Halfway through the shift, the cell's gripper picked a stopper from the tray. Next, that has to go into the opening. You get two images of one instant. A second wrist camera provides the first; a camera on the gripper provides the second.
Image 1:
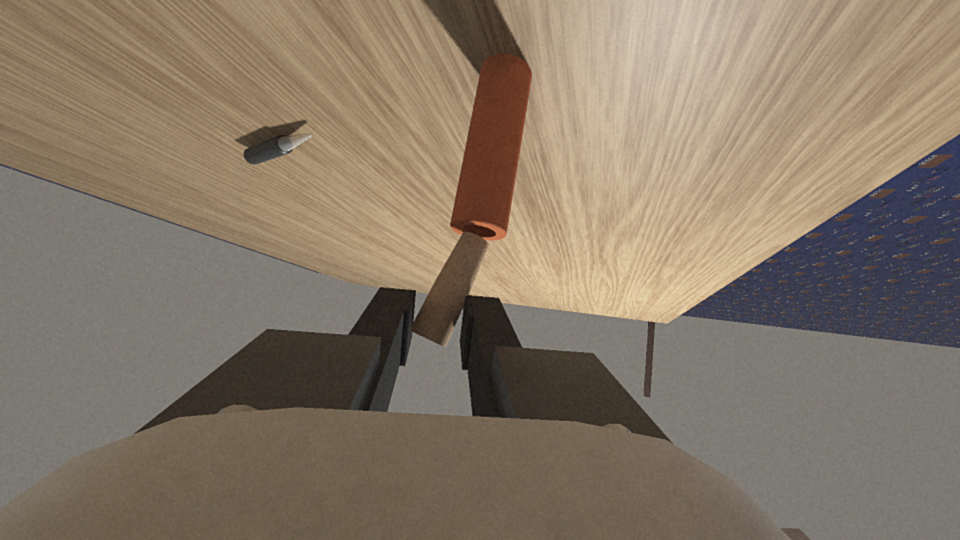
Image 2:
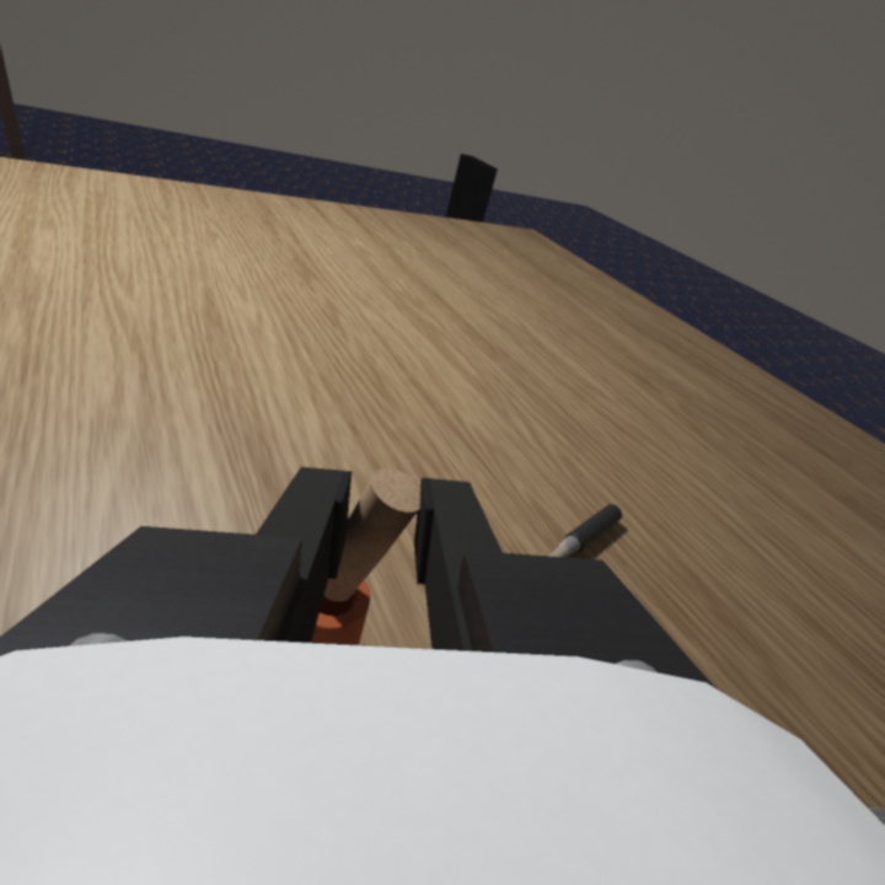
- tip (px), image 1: (475, 239)
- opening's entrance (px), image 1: (478, 231)
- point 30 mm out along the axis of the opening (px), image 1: (462, 315)
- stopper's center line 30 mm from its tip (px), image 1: (438, 315)
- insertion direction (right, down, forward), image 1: [0.17, -0.96, 0.21]
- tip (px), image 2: (335, 584)
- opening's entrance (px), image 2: (333, 594)
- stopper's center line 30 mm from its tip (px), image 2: (383, 512)
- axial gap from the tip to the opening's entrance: 2.5 mm
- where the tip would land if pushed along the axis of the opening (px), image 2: (334, 589)
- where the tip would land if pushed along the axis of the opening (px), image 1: (477, 232)
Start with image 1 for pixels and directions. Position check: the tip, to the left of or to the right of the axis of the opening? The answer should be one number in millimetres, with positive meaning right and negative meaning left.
-0.3
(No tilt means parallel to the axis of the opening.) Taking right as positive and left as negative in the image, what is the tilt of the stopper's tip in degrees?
15.2°
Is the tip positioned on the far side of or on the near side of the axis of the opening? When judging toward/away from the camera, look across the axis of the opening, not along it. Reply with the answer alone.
far side
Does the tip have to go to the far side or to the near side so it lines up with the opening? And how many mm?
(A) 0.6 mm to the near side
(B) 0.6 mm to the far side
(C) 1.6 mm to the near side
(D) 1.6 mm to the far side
C
